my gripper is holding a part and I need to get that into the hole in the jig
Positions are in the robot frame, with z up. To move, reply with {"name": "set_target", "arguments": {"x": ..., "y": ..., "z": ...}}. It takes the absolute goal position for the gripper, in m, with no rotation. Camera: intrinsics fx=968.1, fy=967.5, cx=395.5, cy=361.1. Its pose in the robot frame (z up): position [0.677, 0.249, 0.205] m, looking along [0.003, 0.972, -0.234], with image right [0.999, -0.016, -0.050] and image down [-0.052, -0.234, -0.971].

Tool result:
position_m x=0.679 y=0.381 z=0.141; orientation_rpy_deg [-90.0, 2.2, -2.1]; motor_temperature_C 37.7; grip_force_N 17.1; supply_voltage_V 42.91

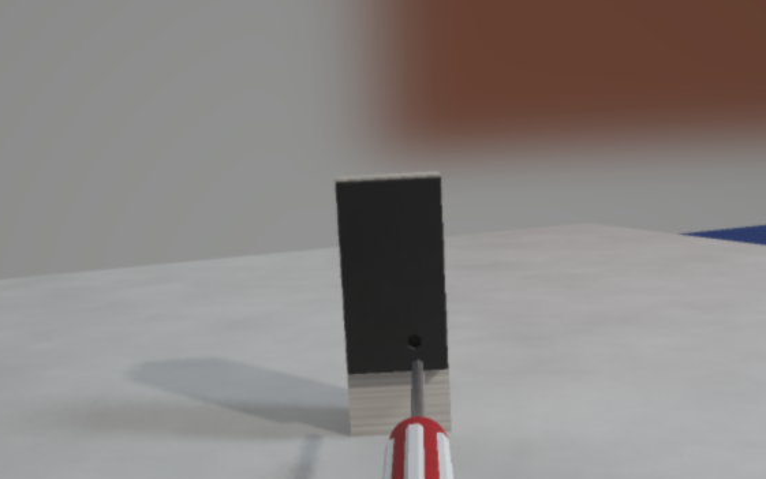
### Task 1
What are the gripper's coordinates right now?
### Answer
x=0.679 y=0.381 z=0.141
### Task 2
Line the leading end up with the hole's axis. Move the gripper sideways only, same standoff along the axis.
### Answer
{"name": "set_target", "arguments": {"x": 0.679, "y": 0.381, "z": 0.143}}
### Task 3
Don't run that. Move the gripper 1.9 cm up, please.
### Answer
{"name": "set_target", "arguments": {"x": 0.679, "y": 0.381, "z": 0.160}}
